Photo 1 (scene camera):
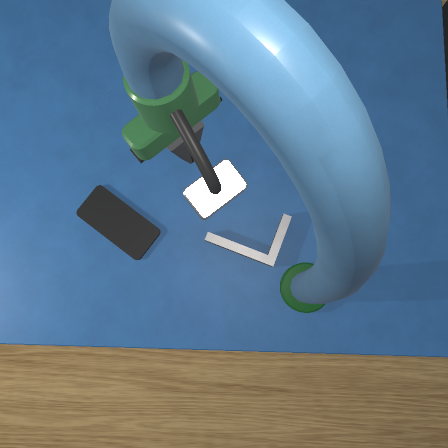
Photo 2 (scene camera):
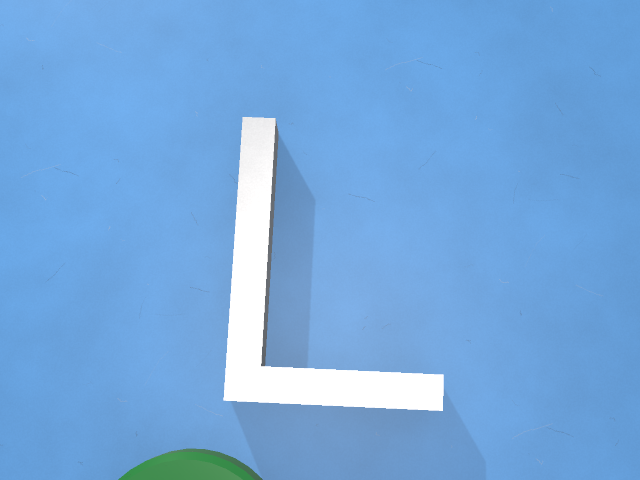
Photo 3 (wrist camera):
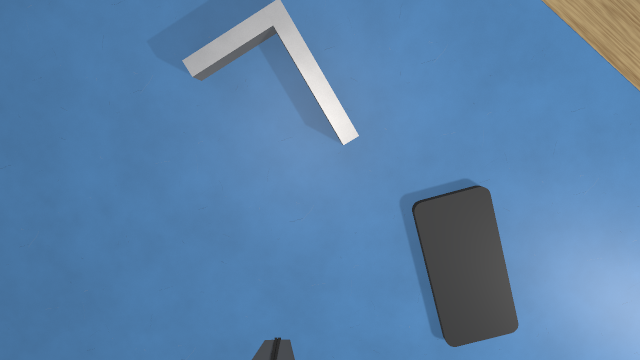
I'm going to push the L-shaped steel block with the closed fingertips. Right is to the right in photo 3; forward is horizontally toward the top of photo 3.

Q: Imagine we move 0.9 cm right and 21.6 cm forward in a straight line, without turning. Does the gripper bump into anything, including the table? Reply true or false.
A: false
